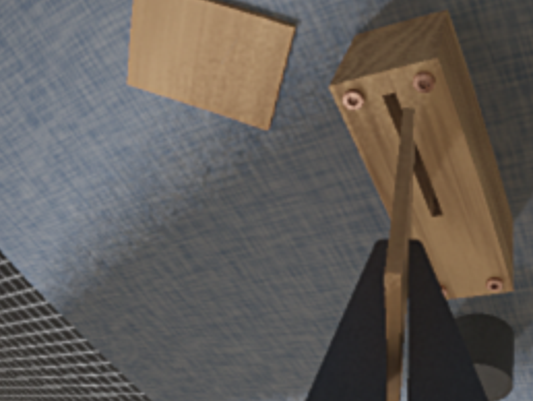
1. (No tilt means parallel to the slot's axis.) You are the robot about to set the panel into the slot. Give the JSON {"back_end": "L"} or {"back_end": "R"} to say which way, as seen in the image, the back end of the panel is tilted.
{"back_end": "R"}
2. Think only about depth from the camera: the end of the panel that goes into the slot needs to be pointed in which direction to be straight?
Toward the camera
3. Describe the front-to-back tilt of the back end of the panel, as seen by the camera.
Leaning toward the camera
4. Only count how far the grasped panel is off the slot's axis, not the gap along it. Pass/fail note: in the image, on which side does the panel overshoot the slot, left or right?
Left
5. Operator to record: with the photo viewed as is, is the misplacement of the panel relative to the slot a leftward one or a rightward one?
Leftward
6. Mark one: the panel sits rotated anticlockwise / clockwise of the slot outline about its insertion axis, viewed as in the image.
clockwise
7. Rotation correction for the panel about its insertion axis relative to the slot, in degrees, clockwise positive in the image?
-19.9
